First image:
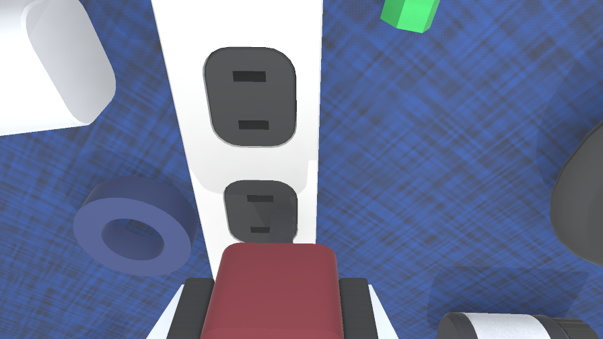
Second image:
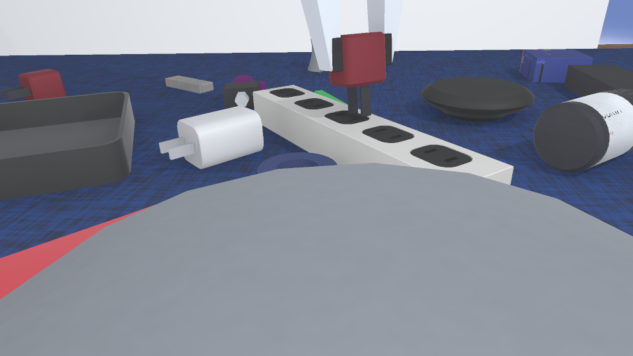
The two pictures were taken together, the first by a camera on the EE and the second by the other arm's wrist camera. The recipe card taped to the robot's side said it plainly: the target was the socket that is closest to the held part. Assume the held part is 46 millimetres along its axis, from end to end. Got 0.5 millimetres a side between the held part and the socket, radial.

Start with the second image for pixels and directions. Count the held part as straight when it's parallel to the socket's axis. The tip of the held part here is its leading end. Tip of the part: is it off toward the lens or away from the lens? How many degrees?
Toward the lens, 6°
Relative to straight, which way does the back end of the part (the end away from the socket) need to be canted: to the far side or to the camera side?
Camera side
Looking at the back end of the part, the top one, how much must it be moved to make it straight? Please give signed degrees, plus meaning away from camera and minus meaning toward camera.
-6°
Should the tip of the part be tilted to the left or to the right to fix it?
The tip should be tilted to the left.
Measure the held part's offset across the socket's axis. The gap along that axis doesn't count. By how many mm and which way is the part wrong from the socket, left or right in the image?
8 mm right
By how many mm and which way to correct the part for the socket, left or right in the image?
8 mm left
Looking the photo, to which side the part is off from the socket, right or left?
Right
